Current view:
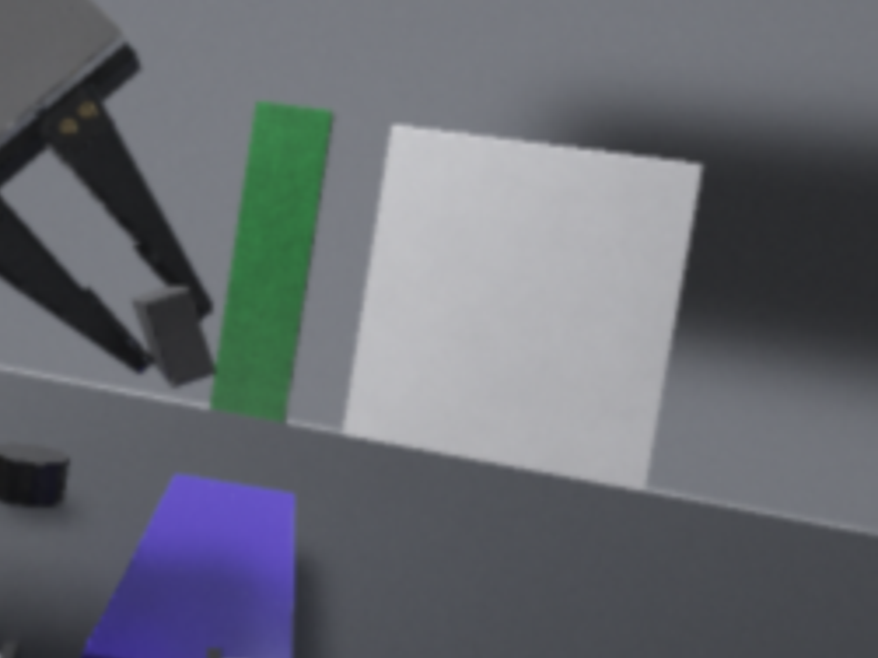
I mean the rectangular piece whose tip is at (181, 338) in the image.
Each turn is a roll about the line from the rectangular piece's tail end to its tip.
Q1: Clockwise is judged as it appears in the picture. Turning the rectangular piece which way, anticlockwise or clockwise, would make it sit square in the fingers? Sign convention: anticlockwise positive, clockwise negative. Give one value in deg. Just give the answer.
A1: 22.3

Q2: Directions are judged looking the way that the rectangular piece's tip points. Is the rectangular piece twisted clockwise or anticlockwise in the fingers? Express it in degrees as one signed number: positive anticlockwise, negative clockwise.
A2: 22.3

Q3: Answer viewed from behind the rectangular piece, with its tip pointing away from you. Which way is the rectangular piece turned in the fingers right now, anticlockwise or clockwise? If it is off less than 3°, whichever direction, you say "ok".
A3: Anticlockwise
